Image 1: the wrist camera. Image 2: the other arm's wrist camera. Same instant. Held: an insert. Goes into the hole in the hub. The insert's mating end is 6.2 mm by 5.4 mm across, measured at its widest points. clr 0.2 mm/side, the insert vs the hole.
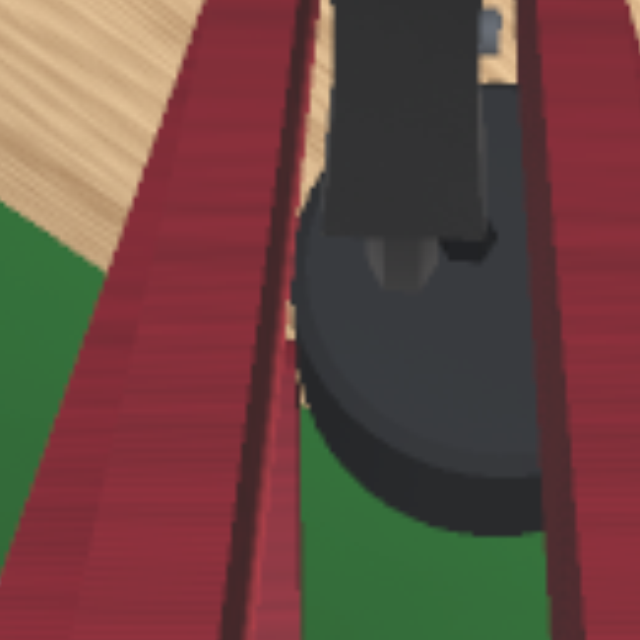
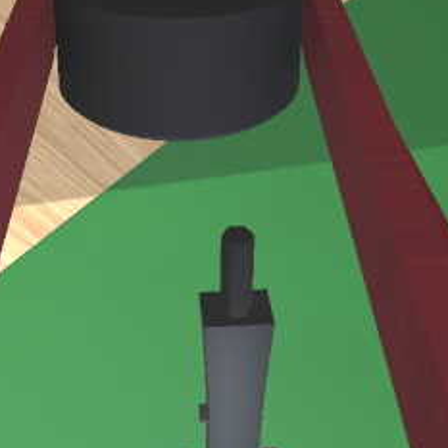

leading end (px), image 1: (402, 264)
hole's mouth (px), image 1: (466, 235)
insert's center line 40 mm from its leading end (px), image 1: (406, 51)
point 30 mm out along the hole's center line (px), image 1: (476, 102)
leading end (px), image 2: (237, 234)
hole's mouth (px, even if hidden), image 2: (196, 77)
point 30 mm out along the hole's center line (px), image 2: (196, 212)
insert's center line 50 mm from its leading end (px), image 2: (232, 436)
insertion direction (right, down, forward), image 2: [0.00, -0.93, -0.38]
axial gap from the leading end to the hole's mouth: 25.2 mm
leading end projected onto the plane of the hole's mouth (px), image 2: (241, 112)
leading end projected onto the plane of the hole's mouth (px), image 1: (401, 364)

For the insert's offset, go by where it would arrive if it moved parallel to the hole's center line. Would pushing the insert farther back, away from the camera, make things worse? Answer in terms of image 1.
No

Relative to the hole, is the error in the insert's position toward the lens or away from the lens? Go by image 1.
Toward the lens

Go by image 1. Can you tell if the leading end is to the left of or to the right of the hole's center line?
left

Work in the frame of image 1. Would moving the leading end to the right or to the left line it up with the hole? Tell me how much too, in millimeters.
right, 5.9 mm
